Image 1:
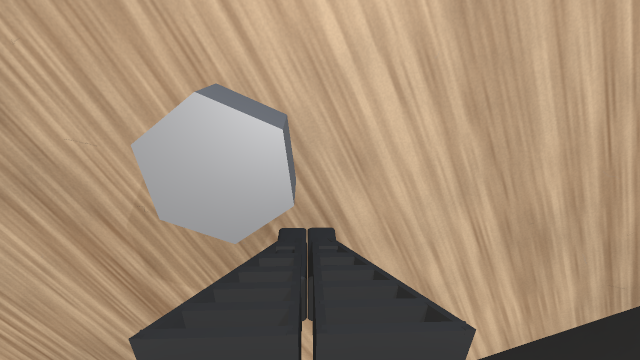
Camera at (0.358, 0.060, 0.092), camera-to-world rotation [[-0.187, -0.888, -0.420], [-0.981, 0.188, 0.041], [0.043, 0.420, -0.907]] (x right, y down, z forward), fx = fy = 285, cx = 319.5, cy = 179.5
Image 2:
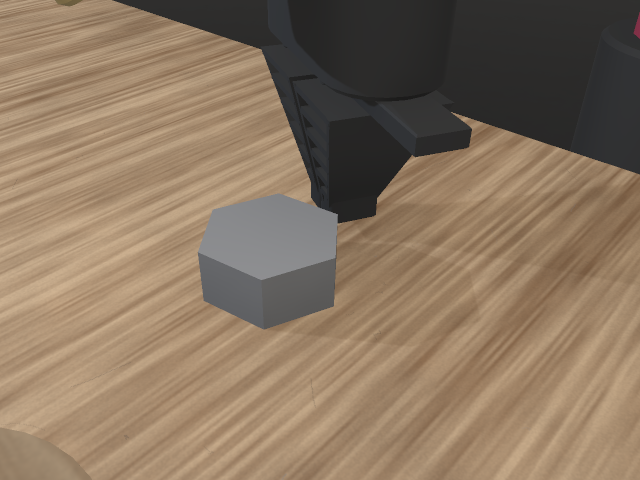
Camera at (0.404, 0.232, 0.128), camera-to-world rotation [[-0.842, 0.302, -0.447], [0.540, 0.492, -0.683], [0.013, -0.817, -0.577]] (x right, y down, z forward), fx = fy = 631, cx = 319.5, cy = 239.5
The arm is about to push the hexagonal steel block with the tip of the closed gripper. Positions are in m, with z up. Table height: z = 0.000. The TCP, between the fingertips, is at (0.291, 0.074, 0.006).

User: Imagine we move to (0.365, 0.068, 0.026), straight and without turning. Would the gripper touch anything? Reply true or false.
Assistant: true
